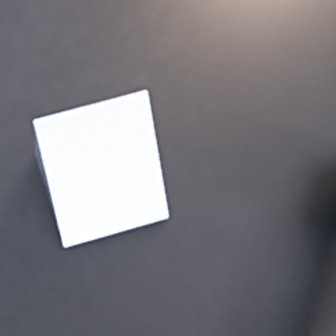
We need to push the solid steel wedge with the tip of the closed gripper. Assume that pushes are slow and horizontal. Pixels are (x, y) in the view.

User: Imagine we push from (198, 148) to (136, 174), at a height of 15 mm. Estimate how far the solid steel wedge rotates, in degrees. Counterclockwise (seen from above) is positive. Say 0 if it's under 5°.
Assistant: -15
